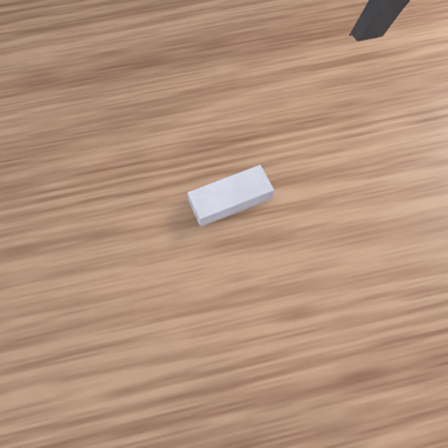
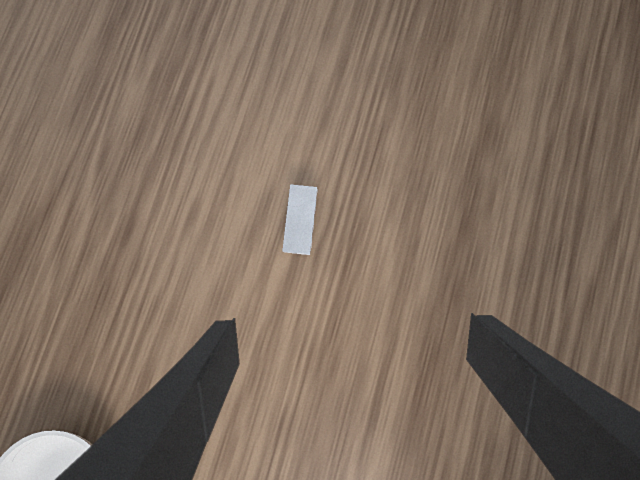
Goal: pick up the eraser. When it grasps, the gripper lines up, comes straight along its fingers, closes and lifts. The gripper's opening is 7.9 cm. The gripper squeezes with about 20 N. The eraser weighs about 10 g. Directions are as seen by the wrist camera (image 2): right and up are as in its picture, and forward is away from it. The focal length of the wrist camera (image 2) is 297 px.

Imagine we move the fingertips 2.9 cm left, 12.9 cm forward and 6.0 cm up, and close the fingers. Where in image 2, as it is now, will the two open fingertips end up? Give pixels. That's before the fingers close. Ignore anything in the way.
(246, 207) and (347, 205)

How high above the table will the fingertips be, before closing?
1.1 cm

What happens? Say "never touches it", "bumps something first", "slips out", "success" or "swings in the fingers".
success

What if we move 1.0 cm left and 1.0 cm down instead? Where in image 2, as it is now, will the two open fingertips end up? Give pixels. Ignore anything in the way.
(209, 369) and (439, 365)

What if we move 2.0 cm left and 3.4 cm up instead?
(179, 241) and (409, 236)
